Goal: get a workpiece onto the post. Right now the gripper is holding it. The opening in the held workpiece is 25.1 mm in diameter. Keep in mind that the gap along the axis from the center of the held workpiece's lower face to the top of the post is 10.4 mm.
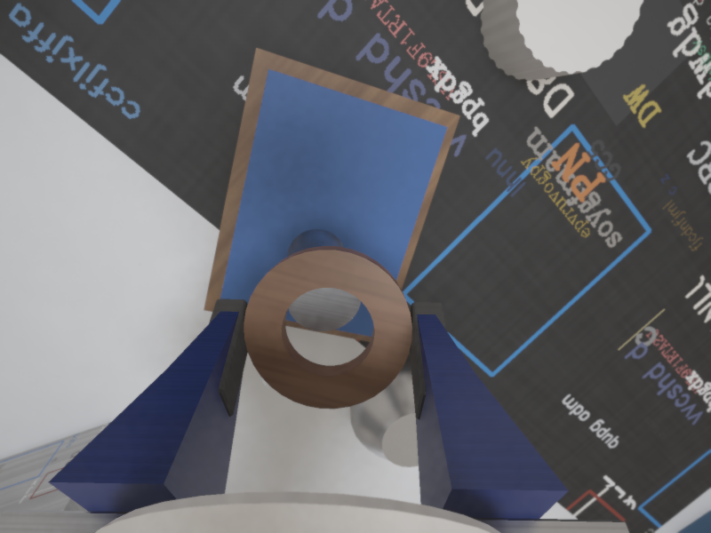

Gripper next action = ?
Swing the workpiece's rear end 8 deg to the right and 8 deg away from the viewer, pivoting on its leading end. Shift the workpiece 4 mm toward the viewer. Then push it straight on.
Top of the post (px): (324, 297)
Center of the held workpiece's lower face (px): (329, 324)
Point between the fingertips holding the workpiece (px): (329, 315)
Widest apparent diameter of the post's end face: 75 px
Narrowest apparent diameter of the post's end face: 69 px
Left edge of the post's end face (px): (287, 305)
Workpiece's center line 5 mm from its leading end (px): (328, 330)
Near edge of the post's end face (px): (317, 262)
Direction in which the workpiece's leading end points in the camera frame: [0.01, -0.21, 0.98]
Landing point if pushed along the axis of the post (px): (326, 309)
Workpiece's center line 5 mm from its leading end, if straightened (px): (331, 332)
